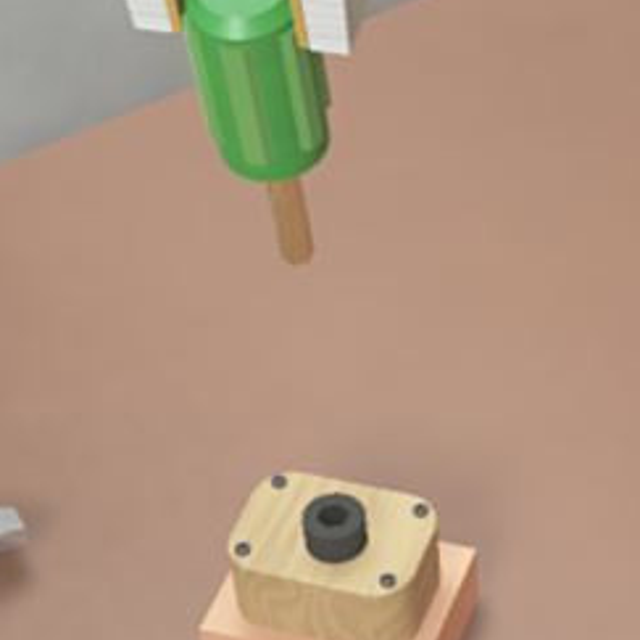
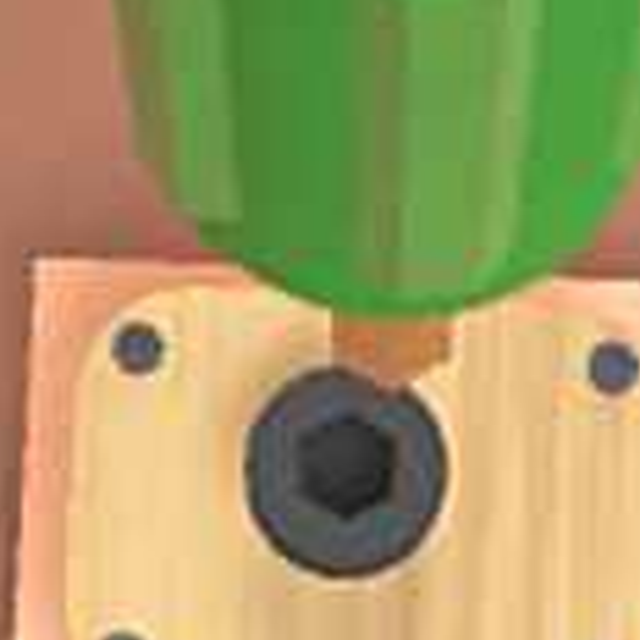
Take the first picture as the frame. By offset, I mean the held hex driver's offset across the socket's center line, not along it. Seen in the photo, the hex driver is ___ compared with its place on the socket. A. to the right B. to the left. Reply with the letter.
B
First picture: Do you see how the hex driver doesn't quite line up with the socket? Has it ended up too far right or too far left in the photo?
It's ended up too far left.
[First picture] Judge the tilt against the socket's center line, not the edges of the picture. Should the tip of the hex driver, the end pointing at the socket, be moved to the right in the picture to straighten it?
No
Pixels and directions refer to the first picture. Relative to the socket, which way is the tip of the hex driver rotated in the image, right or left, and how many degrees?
Right, 3.0 degrees
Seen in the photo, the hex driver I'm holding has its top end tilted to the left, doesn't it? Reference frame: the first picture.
Yes
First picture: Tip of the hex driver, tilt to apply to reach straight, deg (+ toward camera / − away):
10.2°
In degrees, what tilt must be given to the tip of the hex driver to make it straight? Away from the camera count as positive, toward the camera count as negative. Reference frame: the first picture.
-10.2°
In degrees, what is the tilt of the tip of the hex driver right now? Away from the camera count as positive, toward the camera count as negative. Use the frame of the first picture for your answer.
+10.2°
